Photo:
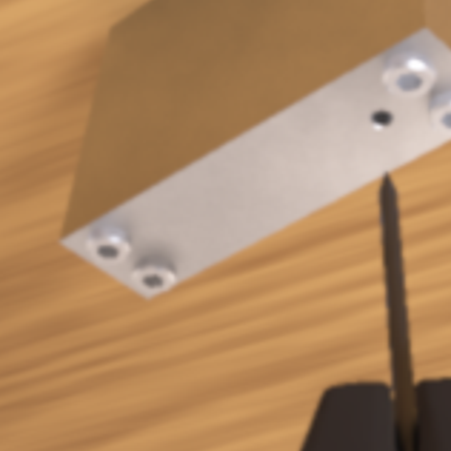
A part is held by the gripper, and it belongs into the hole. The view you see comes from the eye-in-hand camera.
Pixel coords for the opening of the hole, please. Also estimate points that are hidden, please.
[381, 119]
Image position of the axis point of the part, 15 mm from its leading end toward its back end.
[395, 293]
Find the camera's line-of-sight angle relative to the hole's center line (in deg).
48.8
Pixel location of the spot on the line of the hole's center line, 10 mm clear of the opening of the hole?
[383, 191]
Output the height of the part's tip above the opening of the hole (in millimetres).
11.9
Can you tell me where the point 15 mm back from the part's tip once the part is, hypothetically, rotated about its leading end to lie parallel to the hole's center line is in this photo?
[390, 303]
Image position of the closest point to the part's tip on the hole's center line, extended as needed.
[384, 206]
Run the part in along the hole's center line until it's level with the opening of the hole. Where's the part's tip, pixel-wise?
[383, 84]
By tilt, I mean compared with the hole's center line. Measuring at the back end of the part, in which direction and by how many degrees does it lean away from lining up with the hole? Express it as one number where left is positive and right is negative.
-2.0°
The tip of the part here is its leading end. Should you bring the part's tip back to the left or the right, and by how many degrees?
The right, 2.0°
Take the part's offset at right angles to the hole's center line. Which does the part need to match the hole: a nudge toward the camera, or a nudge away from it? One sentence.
It needs a nudge away from the camera.
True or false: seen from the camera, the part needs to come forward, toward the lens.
False
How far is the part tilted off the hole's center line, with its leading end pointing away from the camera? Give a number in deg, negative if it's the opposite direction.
5.4
